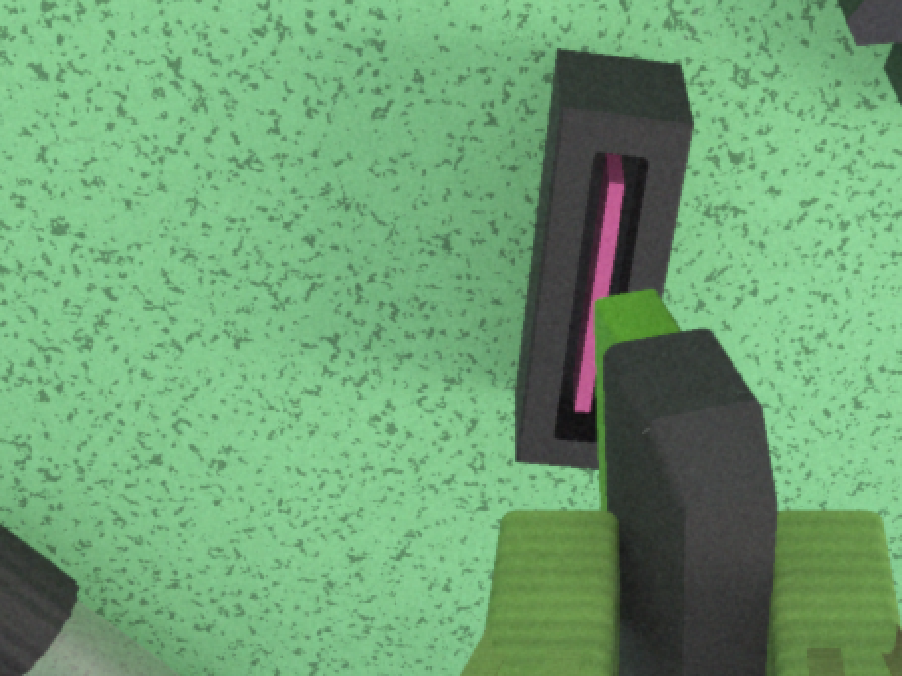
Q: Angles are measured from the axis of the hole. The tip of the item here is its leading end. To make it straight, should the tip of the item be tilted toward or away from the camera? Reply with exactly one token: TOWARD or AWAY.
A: AWAY
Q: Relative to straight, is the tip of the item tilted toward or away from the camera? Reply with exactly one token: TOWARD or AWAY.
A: TOWARD
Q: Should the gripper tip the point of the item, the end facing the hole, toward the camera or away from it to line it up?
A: Away from it
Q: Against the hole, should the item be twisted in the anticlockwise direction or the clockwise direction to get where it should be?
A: clockwise
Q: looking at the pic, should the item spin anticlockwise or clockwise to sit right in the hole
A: clockwise
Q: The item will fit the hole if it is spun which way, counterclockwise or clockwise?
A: clockwise
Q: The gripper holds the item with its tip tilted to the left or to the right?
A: The tip is tilted to the left.
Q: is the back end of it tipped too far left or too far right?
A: right
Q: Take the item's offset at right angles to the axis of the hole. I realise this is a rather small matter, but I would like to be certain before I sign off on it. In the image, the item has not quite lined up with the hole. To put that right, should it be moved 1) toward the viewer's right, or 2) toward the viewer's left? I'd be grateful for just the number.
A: 2
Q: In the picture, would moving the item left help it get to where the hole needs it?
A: Yes
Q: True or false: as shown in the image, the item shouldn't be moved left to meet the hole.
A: False
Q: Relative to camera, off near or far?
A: Near
